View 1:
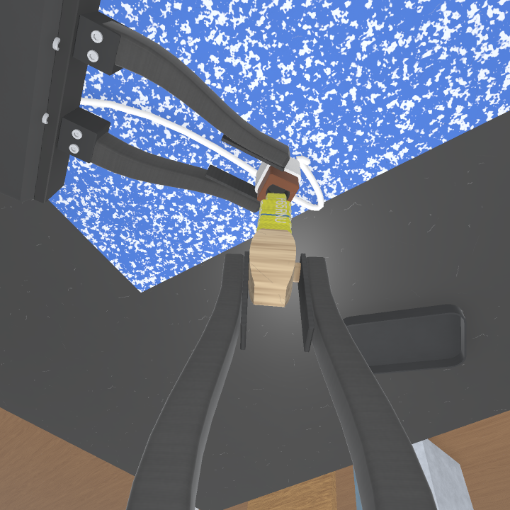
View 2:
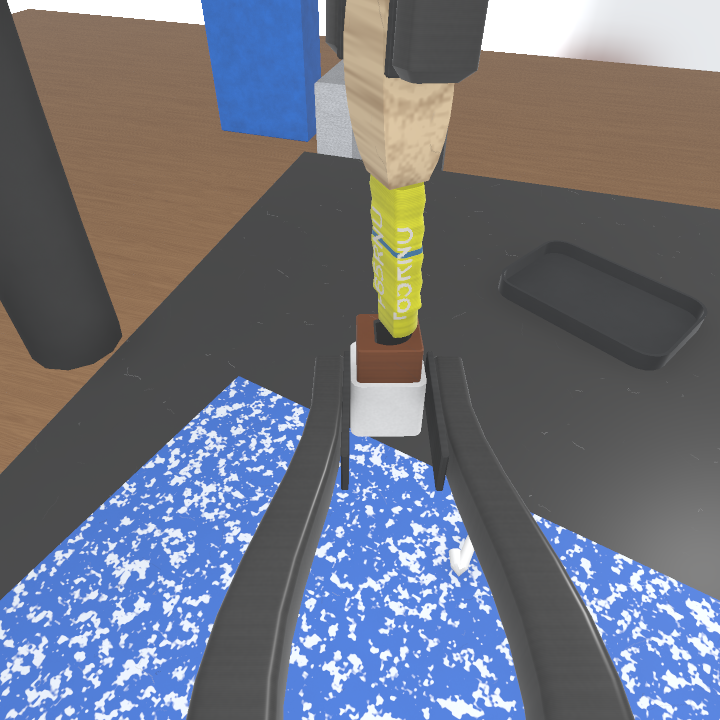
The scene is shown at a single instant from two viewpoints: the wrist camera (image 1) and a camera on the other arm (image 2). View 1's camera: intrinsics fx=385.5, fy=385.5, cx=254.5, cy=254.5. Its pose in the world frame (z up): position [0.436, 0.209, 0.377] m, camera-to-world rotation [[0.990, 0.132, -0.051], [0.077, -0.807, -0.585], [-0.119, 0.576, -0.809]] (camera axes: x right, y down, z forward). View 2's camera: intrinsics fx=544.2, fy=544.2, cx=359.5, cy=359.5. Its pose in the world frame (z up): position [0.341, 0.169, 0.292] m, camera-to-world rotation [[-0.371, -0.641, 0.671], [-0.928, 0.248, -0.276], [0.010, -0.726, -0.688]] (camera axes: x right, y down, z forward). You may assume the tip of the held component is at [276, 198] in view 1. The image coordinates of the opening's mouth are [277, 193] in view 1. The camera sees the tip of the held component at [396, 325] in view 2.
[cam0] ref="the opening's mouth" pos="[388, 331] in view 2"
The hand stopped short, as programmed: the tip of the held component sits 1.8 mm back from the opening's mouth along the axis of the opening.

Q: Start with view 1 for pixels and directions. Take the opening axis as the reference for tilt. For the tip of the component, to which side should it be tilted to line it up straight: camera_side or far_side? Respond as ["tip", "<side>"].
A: ["tip", "camera_side"]
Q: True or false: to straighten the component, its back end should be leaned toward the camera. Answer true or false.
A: false
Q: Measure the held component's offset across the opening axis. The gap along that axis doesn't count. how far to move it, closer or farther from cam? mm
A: closer, 2 mm
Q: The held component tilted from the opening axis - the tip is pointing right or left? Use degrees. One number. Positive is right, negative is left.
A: 2
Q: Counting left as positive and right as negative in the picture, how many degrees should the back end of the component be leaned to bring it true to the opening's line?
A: -2°
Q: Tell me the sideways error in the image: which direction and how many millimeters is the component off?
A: Left, 1 mm
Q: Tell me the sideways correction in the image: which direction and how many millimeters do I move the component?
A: Right, 1 mm
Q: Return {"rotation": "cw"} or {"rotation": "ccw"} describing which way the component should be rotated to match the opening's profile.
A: {"rotation": "cw"}
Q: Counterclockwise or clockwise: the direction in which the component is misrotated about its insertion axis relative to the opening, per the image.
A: counterclockwise
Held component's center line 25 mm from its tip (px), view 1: [274, 222]
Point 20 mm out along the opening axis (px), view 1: [278, 215]
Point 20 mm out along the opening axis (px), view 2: [392, 259]
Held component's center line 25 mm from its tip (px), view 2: [396, 234]
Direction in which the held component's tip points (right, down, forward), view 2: [0.04, 0.74, 0.67]
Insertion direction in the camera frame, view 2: [-0.01, 0.78, 0.62]
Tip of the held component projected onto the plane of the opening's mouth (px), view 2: [396, 331]
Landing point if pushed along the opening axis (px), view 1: [276, 196]
